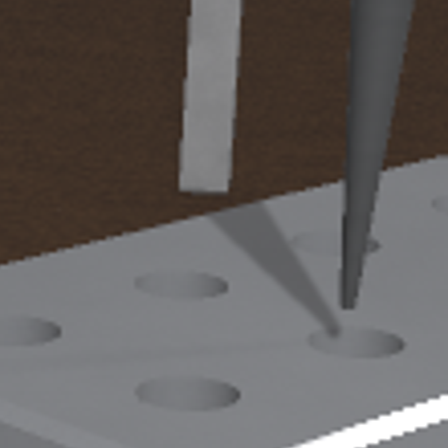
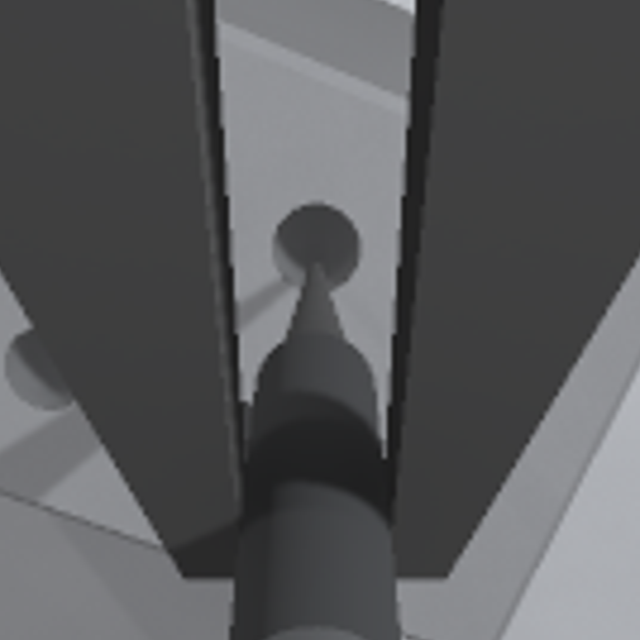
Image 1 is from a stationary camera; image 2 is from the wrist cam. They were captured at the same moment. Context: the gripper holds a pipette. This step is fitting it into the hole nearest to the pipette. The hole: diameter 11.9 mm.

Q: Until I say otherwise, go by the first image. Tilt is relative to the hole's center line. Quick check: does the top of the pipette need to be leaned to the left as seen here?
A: Yes.
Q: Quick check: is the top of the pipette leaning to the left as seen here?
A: No.
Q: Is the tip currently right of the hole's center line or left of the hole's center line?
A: Left
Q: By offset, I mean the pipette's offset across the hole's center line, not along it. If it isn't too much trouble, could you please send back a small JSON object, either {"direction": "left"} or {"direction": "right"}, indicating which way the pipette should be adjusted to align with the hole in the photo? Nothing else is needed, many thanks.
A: {"direction": "right"}
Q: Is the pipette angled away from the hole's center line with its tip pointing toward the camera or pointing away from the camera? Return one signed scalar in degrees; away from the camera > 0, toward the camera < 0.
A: +1.3
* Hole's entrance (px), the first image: [356, 342]
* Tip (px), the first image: [347, 306]
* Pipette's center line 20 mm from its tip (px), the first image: [365, 146]
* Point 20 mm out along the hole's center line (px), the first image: [367, 180]
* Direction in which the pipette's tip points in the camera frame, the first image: [-0.12, 0.98, 0.14]
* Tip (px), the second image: [315, 269]
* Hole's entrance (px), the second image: [316, 249]
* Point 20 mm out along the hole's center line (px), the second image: [315, 294]
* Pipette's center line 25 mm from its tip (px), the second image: [315, 319]
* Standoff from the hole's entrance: 4 mm
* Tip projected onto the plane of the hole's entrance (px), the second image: [315, 260]
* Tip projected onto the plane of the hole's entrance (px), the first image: [345, 340]
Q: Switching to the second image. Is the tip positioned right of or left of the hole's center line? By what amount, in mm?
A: 0 mm
